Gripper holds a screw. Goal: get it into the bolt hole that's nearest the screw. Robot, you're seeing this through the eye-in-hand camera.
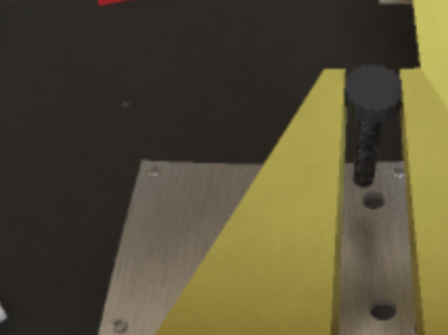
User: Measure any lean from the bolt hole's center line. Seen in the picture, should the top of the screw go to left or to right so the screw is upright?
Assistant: left

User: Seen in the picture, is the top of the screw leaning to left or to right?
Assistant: right

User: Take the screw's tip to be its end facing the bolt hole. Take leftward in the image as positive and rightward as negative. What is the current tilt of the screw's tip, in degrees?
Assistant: 4°

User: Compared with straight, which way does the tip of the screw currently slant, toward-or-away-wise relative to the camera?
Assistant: Away from the camera

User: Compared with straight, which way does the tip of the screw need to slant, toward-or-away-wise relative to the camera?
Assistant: Toward the camera

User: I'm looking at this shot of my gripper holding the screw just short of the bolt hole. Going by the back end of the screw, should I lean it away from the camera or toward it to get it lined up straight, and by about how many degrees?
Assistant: Away from the camera, 9°

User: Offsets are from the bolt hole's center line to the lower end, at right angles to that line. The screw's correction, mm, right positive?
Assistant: 2.9 mm

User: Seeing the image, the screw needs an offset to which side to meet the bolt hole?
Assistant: The right
